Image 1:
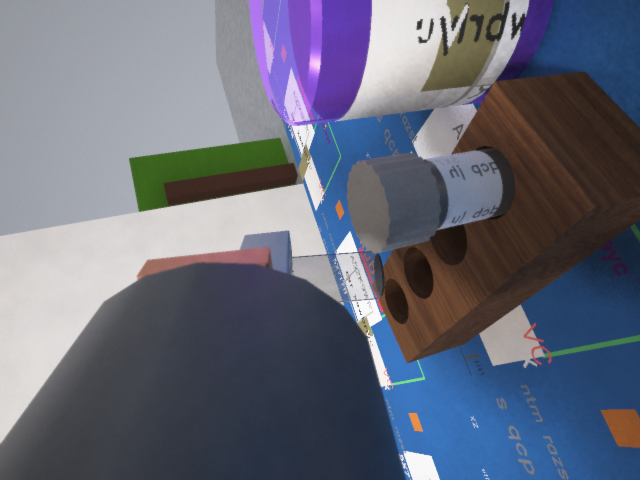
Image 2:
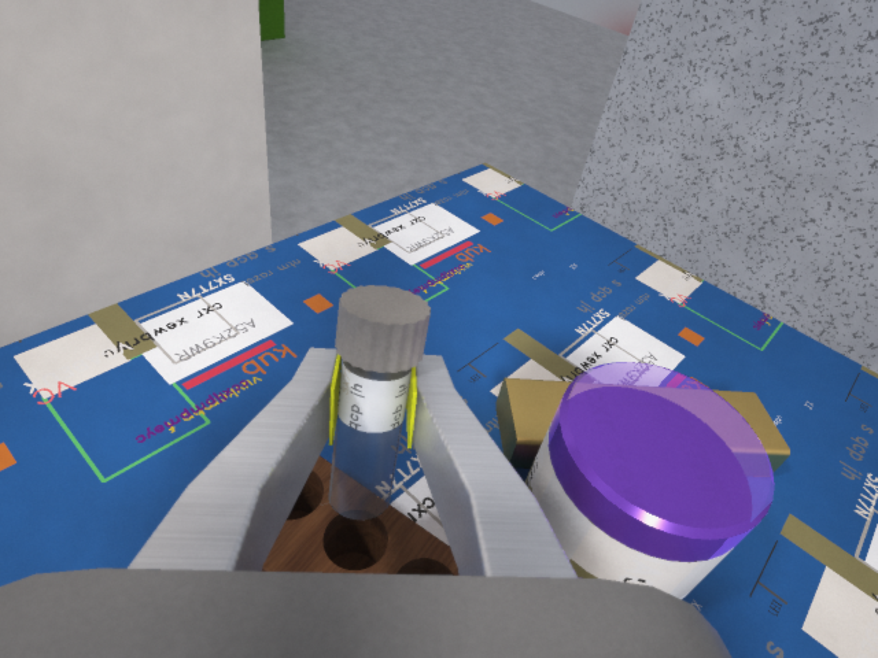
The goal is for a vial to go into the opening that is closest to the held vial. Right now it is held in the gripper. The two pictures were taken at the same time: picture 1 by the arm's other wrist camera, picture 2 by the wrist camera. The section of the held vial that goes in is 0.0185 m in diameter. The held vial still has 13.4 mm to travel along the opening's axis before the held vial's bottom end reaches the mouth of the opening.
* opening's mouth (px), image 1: [417, 272]
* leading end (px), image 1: [379, 274]
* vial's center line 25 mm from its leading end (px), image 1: [313, 279]
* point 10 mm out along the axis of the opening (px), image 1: [394, 279]
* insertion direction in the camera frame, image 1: [0.93, -0.20, 0.31]
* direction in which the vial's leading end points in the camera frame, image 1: [0.99, -0.07, 0.08]
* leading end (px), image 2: [359, 499]
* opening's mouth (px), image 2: [355, 538]
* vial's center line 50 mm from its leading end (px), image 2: [378, 357]
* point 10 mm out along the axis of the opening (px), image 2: [357, 522]
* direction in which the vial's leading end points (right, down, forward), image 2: [-0.16, 0.88, 0.44]
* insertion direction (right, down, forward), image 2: [-0.15, 0.73, 0.66]
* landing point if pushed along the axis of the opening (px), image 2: [357, 522]
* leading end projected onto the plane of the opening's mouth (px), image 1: [409, 266]

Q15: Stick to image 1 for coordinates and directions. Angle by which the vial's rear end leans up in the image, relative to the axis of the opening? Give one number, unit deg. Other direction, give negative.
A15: 10

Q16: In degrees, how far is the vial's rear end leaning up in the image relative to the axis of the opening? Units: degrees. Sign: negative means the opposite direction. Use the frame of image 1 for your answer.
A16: 10

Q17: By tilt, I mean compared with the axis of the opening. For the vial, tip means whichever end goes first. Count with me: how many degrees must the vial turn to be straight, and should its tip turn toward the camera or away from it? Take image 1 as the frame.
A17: 12 degrees, away from the camera.

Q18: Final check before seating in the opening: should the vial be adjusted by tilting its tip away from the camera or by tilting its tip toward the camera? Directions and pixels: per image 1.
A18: It should be adjusted by tilting its tip 12° away from the camera.

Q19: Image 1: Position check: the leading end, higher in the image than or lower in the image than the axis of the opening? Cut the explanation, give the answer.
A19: higher

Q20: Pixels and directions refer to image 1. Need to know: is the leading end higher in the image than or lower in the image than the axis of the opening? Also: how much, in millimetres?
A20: higher, 3 mm

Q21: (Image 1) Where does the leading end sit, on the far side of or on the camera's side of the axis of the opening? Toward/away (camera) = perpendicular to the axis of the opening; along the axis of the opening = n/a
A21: far side
